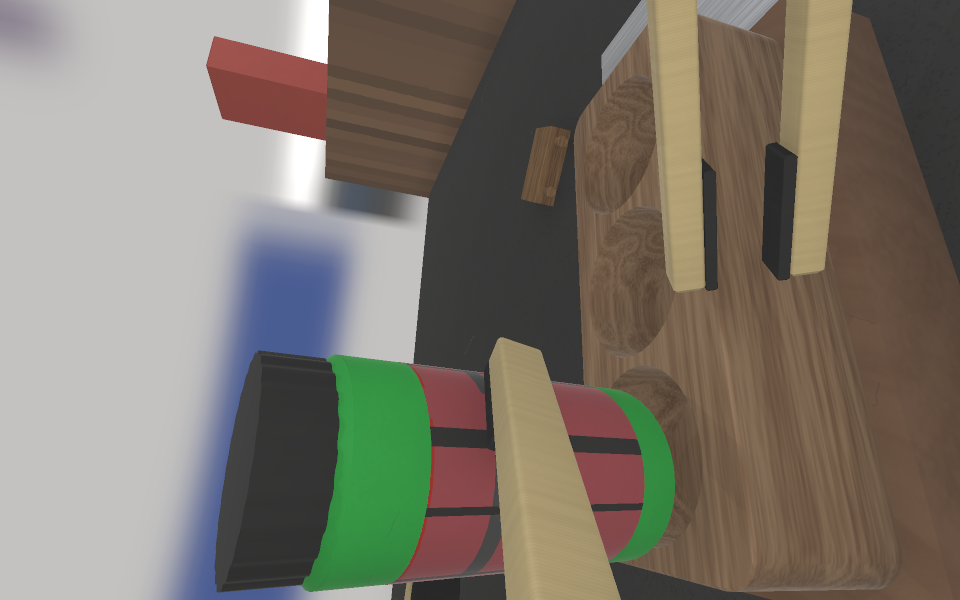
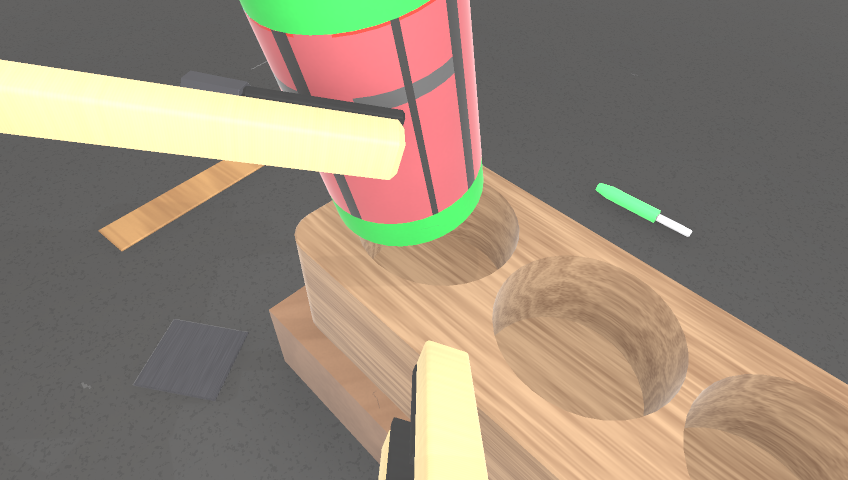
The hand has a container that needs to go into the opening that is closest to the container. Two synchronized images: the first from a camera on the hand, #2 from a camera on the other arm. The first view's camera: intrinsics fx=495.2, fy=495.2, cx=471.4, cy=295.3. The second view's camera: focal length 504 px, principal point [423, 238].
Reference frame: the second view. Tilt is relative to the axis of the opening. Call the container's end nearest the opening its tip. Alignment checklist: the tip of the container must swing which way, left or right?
left
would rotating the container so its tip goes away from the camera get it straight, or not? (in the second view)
no
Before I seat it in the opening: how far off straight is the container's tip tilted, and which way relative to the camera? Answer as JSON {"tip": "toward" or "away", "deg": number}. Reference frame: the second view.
{"tip": "away", "deg": 8.7}
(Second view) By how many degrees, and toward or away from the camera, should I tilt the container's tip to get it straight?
8.7 degrees, toward the camera.
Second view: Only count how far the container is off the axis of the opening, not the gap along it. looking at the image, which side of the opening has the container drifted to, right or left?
left
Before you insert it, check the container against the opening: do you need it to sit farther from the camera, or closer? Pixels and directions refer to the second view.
Farther
